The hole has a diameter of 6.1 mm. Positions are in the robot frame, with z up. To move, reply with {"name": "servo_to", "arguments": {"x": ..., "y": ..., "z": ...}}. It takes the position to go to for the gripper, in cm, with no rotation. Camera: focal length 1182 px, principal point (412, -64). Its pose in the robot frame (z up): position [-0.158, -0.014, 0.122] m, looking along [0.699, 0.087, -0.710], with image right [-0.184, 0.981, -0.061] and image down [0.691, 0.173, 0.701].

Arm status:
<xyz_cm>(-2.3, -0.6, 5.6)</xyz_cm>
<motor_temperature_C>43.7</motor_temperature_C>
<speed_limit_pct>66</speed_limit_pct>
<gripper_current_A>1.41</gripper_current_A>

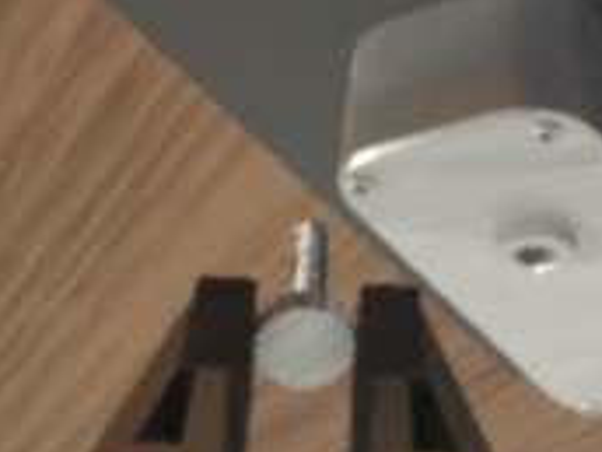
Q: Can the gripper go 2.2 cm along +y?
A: {"name": "servo_to", "arguments": {"x": -2.3, "y": 1.6, "z": 5.6}}
